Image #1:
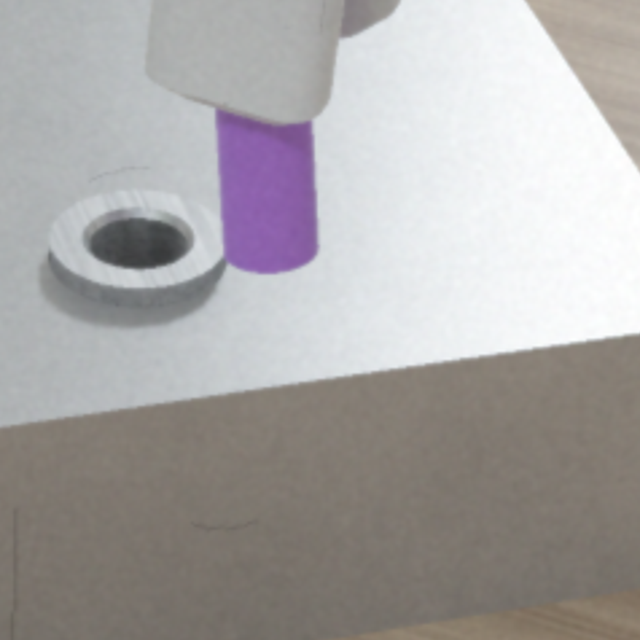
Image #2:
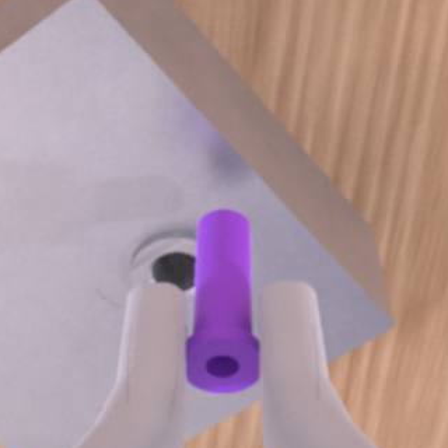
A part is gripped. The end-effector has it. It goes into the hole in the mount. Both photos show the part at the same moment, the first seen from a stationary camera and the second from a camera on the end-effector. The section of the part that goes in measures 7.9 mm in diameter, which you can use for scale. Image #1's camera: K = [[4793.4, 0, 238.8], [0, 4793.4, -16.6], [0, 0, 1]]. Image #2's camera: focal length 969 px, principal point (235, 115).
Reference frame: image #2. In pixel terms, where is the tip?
(224, 229)
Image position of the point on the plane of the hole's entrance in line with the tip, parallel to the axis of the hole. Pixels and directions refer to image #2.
(223, 200)
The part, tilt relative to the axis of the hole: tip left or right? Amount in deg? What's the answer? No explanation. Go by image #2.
1° right
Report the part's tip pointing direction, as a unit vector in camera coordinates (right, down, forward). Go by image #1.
[0.05, 0.89, 0.46]
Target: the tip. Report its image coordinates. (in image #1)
(271, 249)
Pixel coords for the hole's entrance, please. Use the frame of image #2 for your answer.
(177, 274)
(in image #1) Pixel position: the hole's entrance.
(138, 238)
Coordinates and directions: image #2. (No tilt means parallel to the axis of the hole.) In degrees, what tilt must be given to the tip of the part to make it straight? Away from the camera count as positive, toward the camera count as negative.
+5°
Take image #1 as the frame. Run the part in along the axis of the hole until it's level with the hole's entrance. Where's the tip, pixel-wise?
(269, 322)
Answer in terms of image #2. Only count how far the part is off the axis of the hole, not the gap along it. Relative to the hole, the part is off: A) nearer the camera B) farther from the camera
A
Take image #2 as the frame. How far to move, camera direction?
14.9 mm away from the camera.
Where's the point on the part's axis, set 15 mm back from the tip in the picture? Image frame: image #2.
(223, 305)
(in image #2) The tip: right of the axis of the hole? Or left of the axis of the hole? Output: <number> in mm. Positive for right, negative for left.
7.2
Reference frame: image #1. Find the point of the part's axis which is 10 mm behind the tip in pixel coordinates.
(265, 142)
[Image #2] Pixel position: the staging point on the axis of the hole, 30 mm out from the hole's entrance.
(171, 420)
